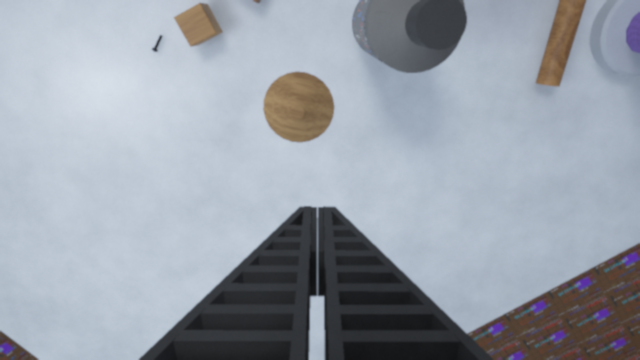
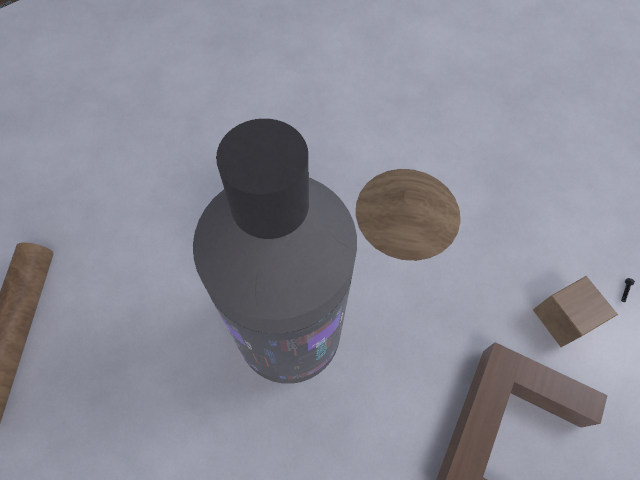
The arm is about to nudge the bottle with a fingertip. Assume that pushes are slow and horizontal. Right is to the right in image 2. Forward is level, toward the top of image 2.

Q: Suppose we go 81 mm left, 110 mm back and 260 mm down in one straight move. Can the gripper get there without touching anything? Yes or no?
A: No
